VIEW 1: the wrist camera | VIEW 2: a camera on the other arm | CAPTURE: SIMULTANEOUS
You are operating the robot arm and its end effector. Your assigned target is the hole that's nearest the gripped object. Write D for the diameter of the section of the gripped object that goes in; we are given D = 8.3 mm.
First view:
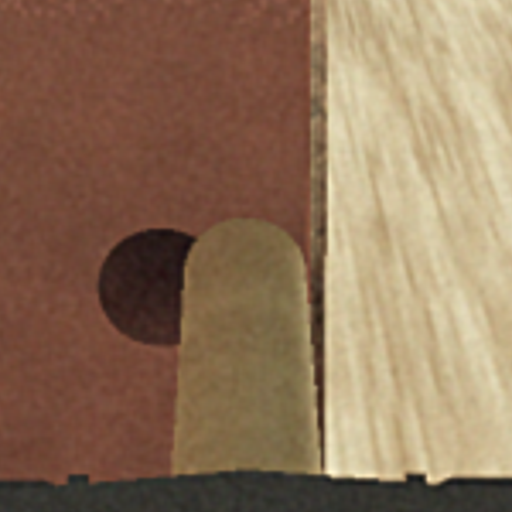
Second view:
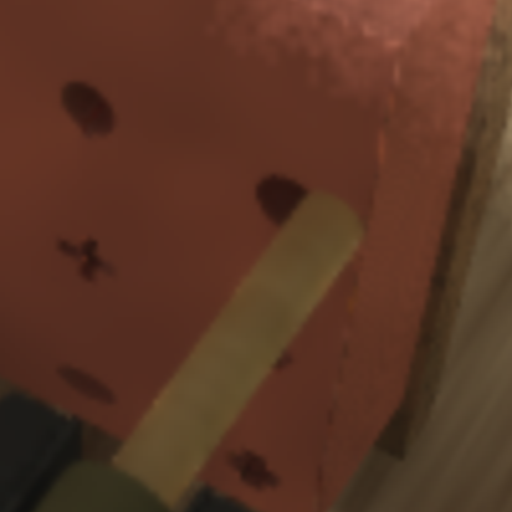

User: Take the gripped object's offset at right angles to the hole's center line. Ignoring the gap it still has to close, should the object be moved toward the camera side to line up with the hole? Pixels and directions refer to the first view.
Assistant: No
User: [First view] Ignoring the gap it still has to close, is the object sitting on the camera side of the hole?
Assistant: Yes
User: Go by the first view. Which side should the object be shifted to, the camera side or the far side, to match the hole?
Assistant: The far side, 1.3 mm.
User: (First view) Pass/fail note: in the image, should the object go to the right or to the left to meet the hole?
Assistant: To the left
